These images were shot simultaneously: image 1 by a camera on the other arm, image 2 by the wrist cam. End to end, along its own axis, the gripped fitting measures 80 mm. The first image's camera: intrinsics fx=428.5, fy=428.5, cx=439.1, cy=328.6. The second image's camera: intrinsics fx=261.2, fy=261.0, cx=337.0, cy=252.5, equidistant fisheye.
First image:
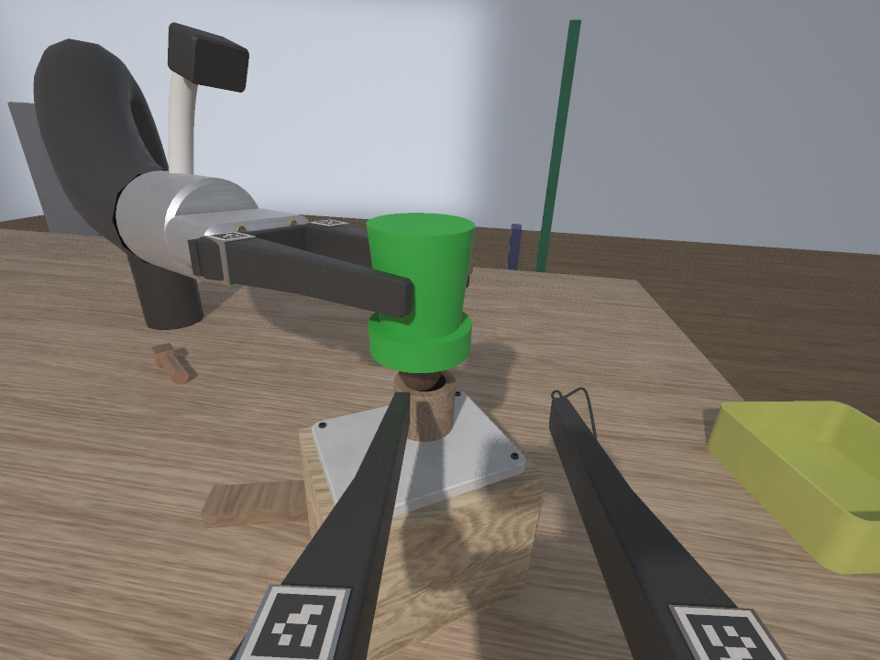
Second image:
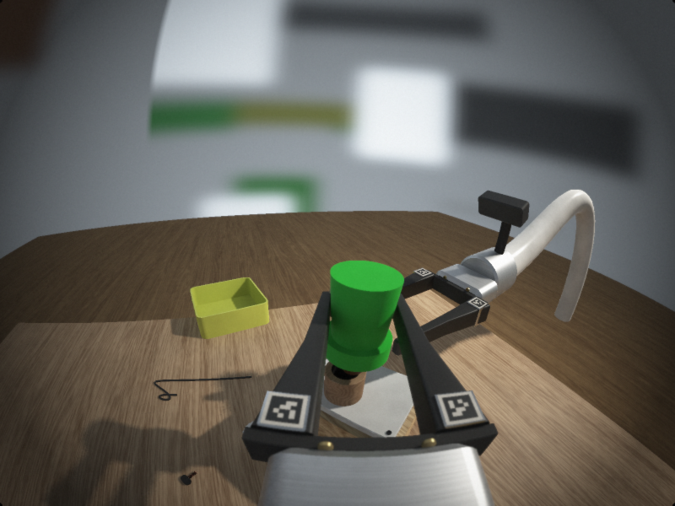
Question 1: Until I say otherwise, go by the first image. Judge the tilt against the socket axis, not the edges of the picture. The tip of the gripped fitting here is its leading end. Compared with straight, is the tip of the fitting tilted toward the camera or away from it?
The tip is tilted 2° away from the camera.

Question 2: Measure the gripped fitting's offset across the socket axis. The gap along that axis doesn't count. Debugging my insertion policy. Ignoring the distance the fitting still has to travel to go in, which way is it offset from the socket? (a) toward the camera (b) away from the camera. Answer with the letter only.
a

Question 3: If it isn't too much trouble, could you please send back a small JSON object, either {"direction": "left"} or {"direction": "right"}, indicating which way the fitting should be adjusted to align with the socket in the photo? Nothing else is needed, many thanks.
{"direction": "right"}

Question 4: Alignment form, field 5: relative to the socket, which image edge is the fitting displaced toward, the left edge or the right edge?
Left edge

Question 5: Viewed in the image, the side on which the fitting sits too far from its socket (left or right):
Left
